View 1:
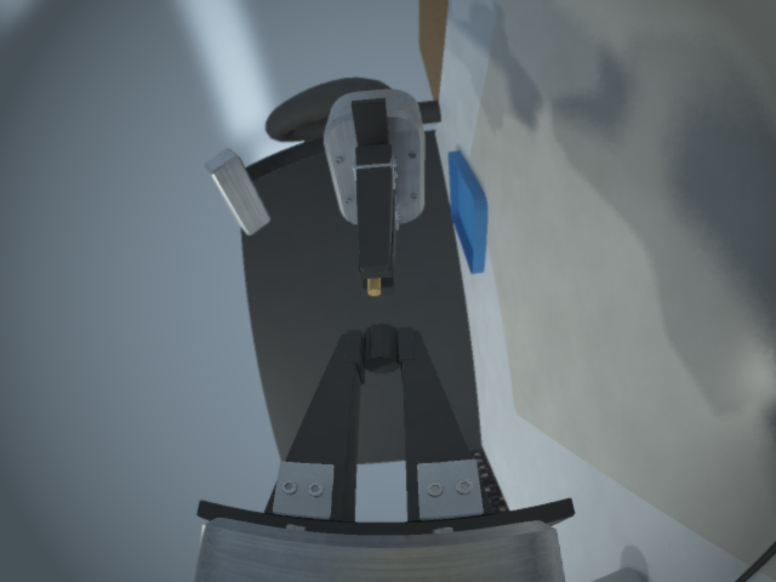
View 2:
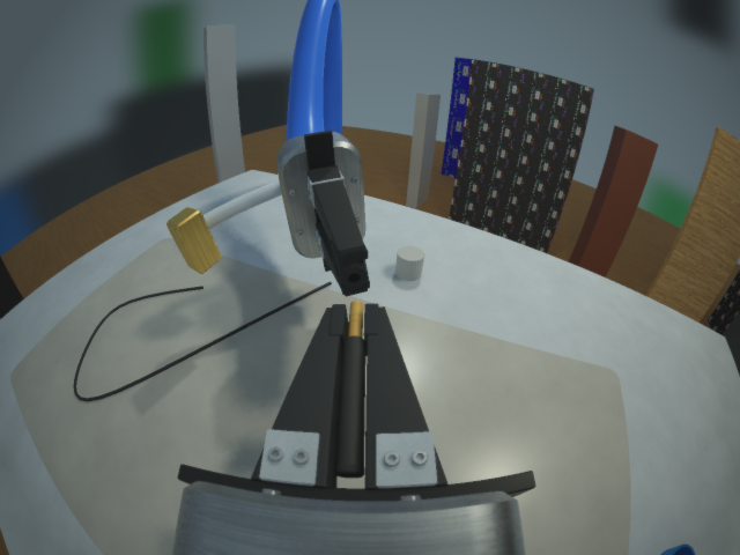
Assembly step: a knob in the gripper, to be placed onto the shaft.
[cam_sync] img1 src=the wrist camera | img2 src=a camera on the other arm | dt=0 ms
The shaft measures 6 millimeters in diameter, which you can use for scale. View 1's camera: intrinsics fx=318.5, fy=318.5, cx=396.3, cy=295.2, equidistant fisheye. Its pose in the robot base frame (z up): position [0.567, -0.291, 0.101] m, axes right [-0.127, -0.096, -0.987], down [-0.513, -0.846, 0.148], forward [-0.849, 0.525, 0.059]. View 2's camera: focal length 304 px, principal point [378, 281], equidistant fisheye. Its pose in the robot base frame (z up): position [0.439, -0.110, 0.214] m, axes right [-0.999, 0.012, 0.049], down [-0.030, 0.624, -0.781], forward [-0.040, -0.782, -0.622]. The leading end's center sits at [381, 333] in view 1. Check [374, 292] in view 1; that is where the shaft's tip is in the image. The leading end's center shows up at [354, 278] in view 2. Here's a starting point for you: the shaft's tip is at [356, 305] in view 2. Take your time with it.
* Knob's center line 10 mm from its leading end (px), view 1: [381, 353]
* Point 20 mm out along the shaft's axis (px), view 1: [374, 331]
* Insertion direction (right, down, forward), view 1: [-0.03, -0.85, 0.52]
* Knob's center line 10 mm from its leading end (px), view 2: [352, 265]
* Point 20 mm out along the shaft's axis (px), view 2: [358, 275]
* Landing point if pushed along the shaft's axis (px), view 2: [351, 310]
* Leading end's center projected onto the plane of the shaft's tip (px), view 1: [381, 289]
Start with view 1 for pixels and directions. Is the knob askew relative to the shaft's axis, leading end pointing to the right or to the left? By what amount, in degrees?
2 degrees right
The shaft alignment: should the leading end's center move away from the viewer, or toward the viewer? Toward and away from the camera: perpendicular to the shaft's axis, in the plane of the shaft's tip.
Away
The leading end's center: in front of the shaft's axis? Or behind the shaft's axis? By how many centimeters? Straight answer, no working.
0.29 cm in front
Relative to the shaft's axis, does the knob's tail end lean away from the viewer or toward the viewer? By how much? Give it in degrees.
9 degrees toward
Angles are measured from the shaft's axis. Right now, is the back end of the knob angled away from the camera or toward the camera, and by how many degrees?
Toward the camera, 9 degrees
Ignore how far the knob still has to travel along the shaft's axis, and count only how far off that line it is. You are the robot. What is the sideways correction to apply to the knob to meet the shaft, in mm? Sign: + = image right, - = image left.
-3.2 mm
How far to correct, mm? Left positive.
3.2 mm
